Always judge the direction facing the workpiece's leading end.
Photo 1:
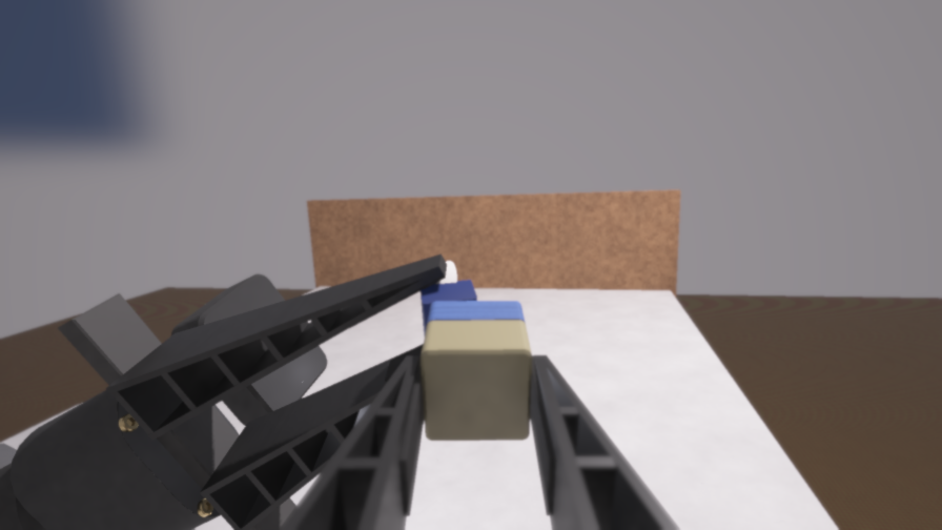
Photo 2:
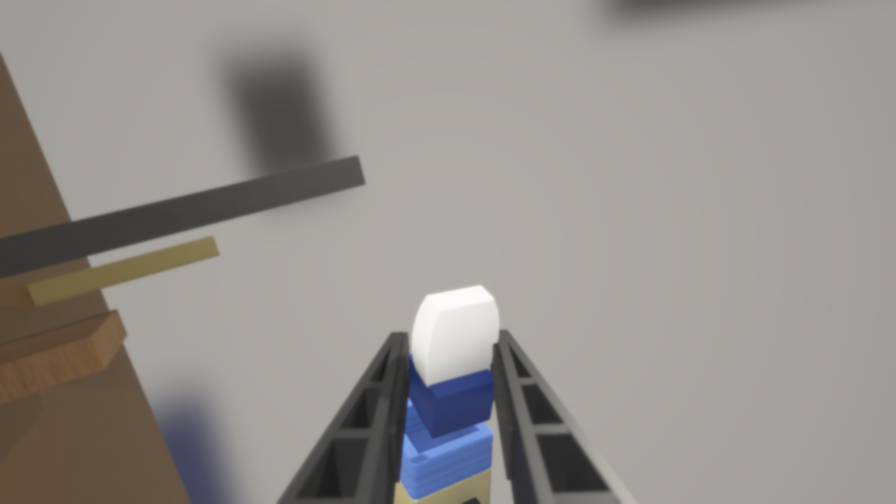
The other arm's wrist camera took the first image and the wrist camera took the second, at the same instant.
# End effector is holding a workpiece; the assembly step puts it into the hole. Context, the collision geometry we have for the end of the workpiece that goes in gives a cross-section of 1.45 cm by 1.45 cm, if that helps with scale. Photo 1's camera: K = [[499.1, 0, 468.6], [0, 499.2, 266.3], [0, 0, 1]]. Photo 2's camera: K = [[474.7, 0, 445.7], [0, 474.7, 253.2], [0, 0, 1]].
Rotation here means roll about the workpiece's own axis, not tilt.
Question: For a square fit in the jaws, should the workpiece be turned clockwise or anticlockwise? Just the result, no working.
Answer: Anticlockwise
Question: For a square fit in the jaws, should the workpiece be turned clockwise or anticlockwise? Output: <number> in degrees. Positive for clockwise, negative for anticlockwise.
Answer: -26
